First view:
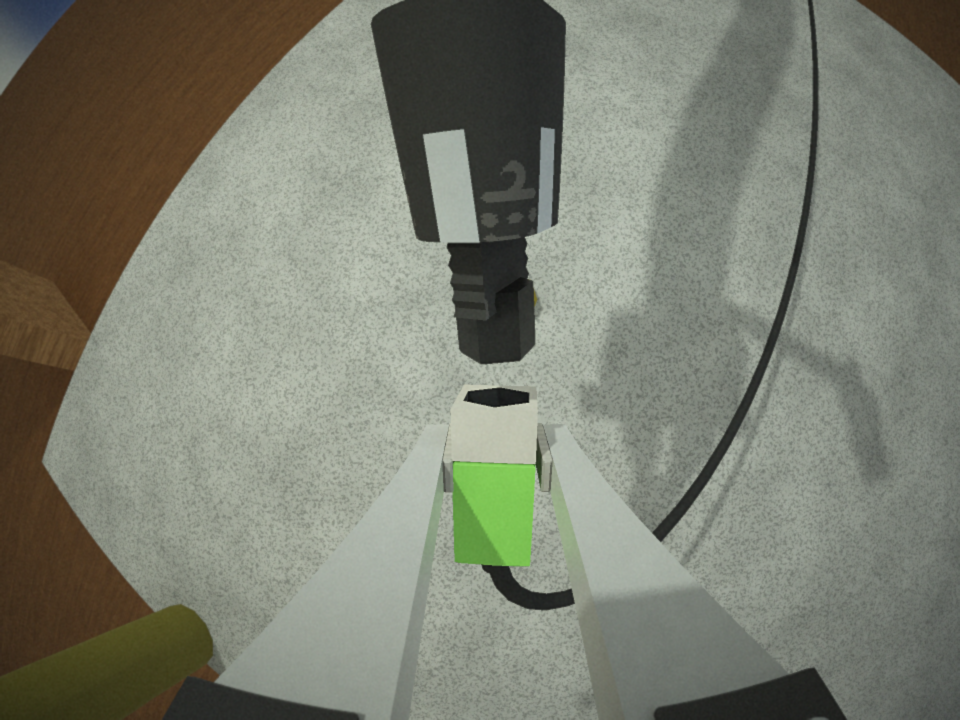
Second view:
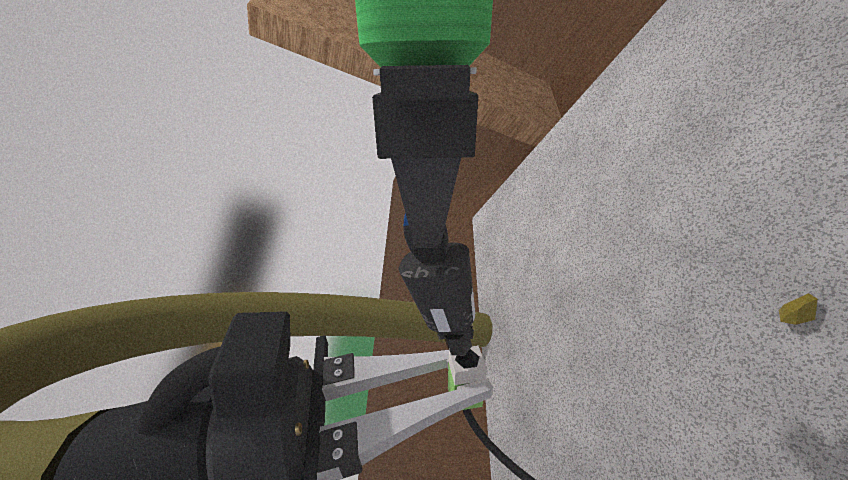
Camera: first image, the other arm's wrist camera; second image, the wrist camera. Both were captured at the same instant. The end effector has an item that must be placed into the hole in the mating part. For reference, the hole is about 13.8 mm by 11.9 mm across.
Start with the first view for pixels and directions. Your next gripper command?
Swing the item's tail end 4° right and 14° farther from the camera, pivoting on its tip. Roll it 22° counterclockwise, as seen from its tail end. Move the item 4.7 mm farther from the camera. Then push it straight in.
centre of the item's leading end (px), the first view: (497, 349)
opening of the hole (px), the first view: (497, 396)
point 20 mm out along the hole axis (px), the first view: (498, 288)
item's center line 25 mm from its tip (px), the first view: (487, 202)
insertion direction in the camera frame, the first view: [0.00, 0.98, 0.20]
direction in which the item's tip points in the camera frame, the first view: [0.08, 0.91, 0.42]
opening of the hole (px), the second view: (467, 358)
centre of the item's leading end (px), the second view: (459, 347)
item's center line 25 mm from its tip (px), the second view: (448, 310)
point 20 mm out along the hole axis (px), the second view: (469, 330)
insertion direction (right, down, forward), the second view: [0.01, 0.88, 0.47]
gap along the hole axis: 9.7 mm
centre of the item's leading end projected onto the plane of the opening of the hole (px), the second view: (458, 360)
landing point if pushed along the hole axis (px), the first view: (497, 403)
